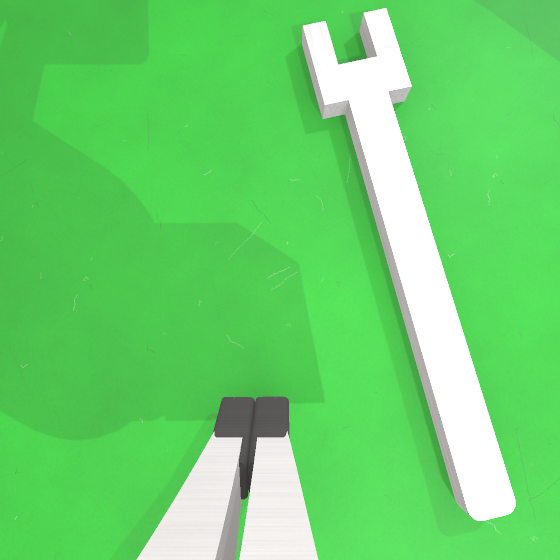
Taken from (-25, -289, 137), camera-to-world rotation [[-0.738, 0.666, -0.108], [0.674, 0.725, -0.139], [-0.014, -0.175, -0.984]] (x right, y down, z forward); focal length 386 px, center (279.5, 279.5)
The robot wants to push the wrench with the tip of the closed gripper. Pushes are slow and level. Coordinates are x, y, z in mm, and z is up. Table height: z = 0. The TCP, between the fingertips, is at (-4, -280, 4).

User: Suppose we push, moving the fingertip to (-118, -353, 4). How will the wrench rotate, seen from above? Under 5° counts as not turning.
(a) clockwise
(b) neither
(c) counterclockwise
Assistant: a

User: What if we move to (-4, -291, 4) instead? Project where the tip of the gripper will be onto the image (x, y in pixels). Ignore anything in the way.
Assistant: (235, 389)

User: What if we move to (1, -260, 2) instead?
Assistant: (288, 470)

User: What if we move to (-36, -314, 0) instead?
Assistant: (261, 277)

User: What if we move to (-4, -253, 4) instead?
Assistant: (313, 479)

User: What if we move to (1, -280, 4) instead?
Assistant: (244, 423)
